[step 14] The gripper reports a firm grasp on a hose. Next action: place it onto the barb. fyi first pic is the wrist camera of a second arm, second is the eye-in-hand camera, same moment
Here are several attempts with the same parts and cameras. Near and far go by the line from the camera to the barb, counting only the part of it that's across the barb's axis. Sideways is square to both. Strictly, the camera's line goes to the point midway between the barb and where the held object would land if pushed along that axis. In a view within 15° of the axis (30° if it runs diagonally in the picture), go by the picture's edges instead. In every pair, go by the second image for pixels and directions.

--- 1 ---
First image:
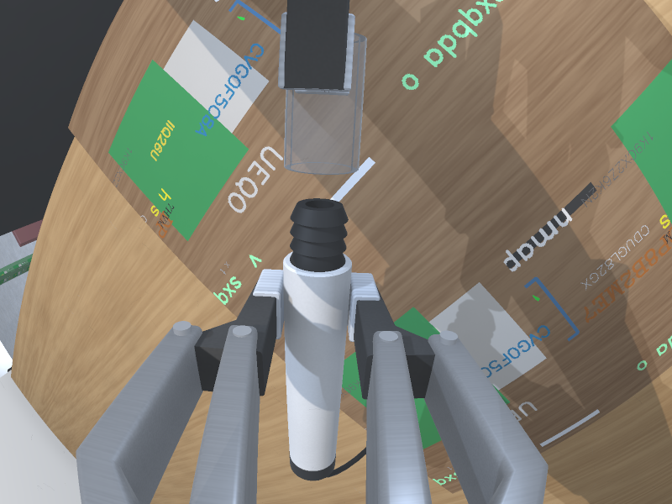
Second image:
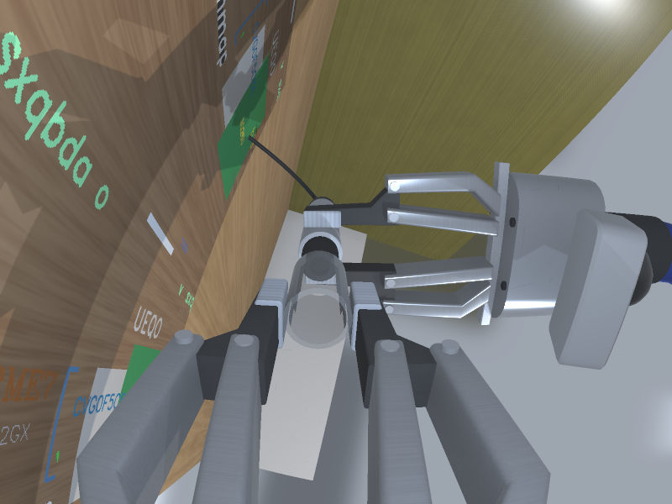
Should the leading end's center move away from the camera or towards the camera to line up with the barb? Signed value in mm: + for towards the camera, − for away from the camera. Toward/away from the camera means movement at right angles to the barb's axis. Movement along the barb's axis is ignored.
0.0
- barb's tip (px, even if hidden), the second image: [319, 266]
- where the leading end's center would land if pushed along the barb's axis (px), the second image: [319, 266]

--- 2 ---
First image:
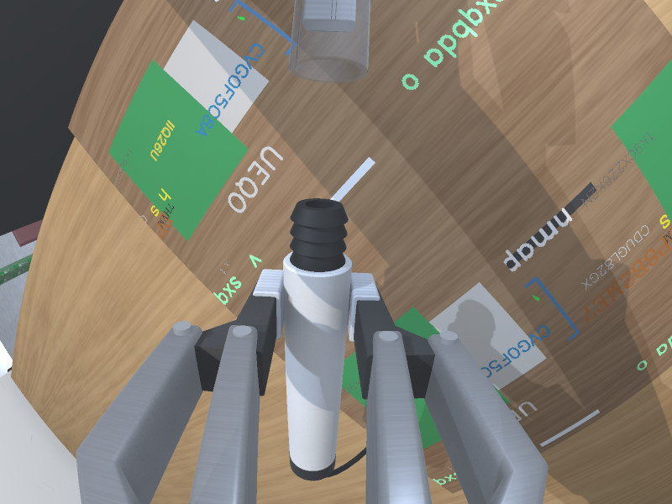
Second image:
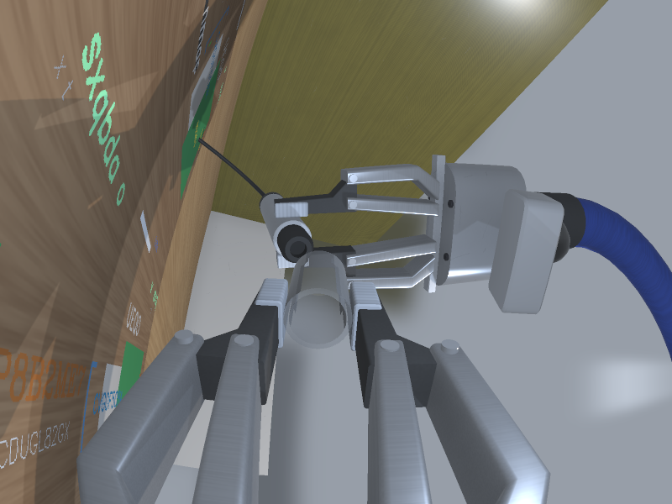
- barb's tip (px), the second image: [298, 249]
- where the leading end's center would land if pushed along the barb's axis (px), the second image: [301, 248]

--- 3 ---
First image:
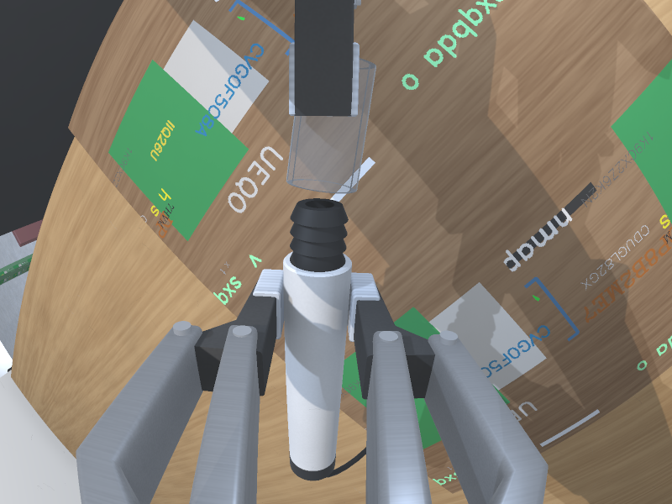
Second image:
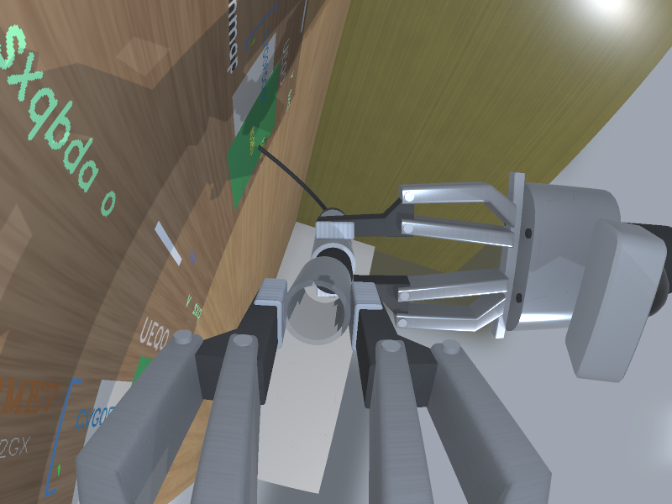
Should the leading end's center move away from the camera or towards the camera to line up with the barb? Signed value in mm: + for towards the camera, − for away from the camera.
-0.2
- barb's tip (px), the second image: [332, 278]
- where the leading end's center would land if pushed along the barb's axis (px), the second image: [325, 277]
